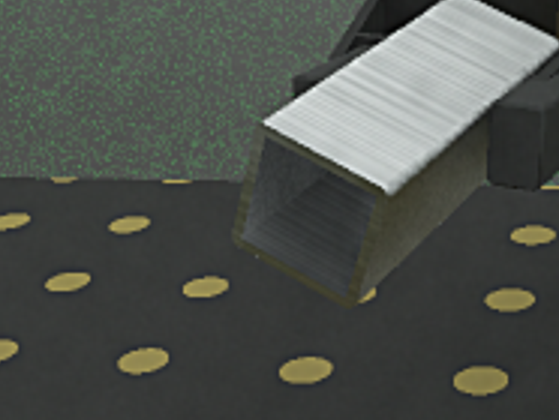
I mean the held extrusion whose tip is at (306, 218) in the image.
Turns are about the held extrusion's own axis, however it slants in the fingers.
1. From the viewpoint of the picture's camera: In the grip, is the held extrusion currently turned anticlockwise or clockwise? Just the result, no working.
Clockwise
